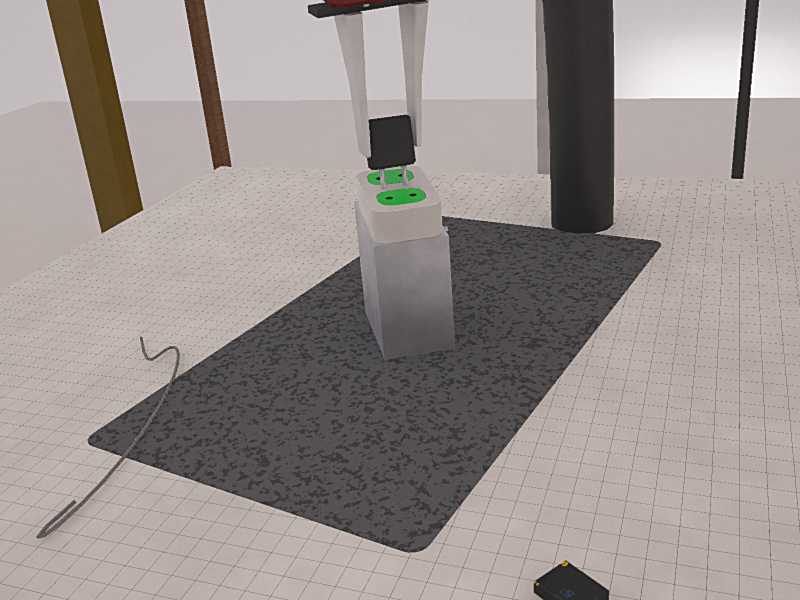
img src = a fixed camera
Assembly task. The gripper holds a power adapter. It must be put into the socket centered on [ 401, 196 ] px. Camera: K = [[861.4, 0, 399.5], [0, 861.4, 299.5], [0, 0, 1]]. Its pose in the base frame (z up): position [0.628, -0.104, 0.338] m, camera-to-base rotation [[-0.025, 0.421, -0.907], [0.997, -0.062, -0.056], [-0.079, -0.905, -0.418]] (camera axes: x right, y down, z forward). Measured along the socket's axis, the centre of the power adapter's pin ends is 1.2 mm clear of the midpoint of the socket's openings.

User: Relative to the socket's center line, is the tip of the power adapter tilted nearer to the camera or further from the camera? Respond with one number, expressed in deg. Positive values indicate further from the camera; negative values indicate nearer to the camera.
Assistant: -18
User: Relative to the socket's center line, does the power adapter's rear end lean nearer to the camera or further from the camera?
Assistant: further
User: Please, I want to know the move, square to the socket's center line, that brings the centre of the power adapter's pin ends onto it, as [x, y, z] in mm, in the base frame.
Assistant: [18.2, 5.1, -1.7]
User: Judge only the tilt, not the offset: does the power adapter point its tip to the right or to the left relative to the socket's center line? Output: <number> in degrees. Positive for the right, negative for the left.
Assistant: 4
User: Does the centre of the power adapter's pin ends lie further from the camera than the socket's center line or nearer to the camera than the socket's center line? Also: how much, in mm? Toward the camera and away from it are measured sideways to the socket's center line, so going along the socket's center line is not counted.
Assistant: further, 18.5 mm
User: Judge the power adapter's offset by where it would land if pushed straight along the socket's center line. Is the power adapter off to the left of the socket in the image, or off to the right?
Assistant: It's off to the left.
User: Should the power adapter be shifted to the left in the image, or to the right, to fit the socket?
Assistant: It should be shifted to the right.
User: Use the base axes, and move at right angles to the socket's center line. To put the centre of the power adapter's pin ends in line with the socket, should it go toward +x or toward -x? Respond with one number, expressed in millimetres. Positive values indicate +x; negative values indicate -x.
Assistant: 18.2
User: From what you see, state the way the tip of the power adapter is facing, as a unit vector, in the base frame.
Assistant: [0.22, 0.06, -0.97]
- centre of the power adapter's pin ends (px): (395, 186)
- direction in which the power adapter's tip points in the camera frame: [0.13, 0.97, 0.20]
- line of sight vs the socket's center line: 67 degrees
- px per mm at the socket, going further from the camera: 0.5
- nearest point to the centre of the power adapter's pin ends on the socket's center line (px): (401, 195)
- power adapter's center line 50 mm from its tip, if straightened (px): (391, 126)
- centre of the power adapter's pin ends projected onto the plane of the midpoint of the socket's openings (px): (395, 187)
